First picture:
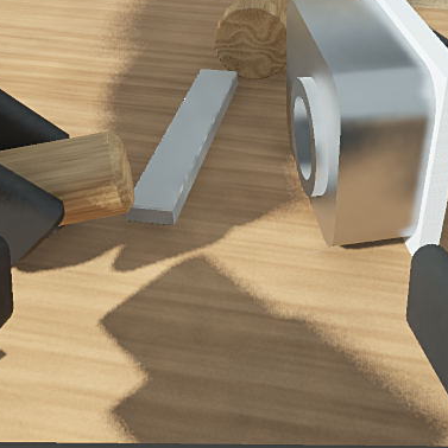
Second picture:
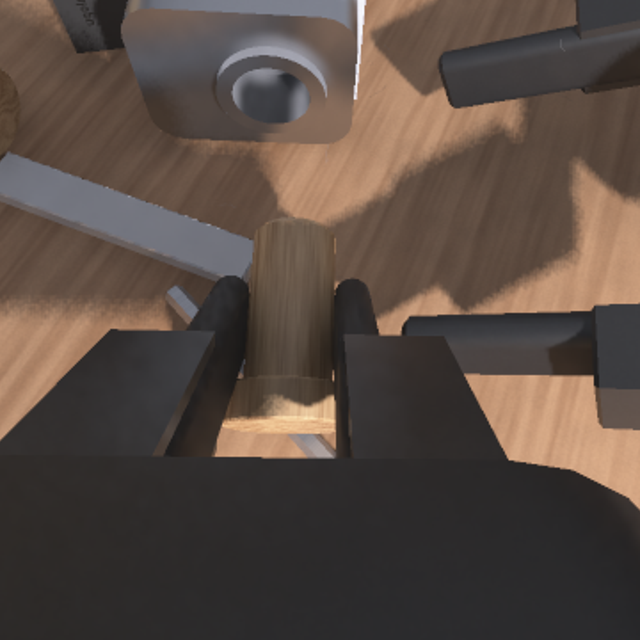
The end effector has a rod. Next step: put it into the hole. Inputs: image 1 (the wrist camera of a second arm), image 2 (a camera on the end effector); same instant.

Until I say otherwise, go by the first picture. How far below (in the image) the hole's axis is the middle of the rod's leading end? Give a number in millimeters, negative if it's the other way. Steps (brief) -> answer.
Tip at [126, 170], hole at [302, 138]
Gap along the axis ≈ 50.6 mm
Pushed straight in, it lands at [310, 150]
Its miss has a component of 12.9 px down in the image
Scale that way ≈ 3.5 px/mm
Offset = 12.9 / 3.5 = 3.7 mm
Answer: 3.7
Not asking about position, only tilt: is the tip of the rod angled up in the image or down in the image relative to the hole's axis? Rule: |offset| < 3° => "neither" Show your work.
Tip at [126, 170]
20 mm back along its center line: [51, 184]
If it were straight, that would be at [49, 179]
The difference has a component of 5.9 px down in the image
At about 3.78 px/mm, that's 5.9 / 3.78 = 1.6 mm
Its rear end leans asin(1.6 / 20) = 5° that way, so its tip points up in the image
Answer: Up
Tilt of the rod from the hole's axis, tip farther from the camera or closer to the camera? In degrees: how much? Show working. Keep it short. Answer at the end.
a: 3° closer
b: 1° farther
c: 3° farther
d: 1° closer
If it were straight, the rod would be seen about 94° from end-on
It's seen about 97° from end-on
Its rear end leans 97 - 94 = 3° farther from the camera, so its tip points closer to the camera
Answer: a
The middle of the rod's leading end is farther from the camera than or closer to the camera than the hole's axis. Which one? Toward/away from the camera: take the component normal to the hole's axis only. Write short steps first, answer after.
The first picture: tip at [126, 170], hole at [302, 138]
The second picture: tip at [295, 232], hole at [271, 97]
Let g be the gap along the axis, d the offset away from the first picture's camera, and s the offset downward in the first picture
s ≈ 3.7 mm
In the first picture it looks 48.0 mm out along the axis: 0.98 g + 0.19 d = 48.0
In the second picture it looks 9.6 mm across the axis (right is positive): -0.76 d + 0.65 s = 9.6
Solving: g = 50.8 mm, d = -9.5 mm
Answer: Closer
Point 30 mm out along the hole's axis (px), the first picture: [200, 149]
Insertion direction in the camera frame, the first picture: [0.98, -0.13, 0.15]
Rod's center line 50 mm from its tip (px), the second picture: [286, 417]
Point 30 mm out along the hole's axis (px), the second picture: [264, 174]
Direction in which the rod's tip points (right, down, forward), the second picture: [0.01, -0.93, 0.37]
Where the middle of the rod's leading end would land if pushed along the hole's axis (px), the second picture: [302, 94]
